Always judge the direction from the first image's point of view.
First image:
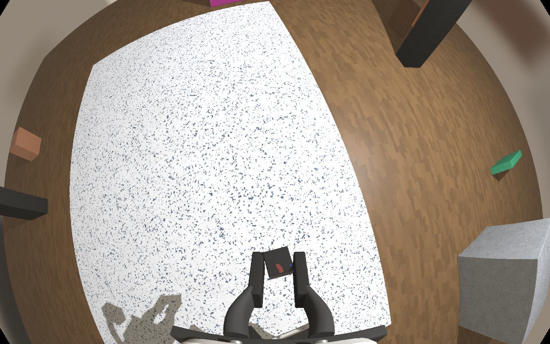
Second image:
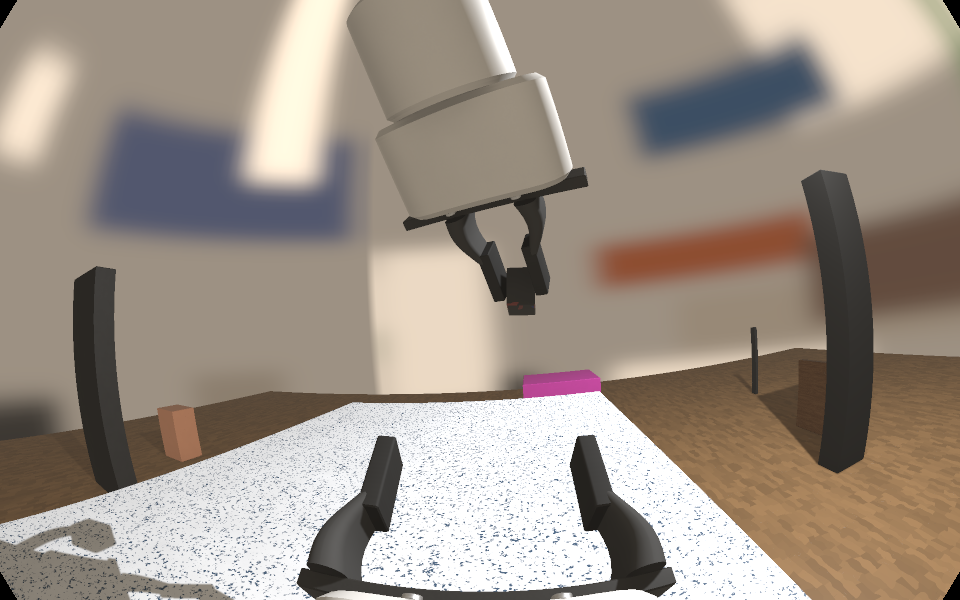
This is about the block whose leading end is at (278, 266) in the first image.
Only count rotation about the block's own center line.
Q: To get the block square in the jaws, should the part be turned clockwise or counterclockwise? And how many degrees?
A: clockwise, 15.2°
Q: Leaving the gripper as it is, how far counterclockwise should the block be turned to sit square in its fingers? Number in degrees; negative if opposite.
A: -15.2
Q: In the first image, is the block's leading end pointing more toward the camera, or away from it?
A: away
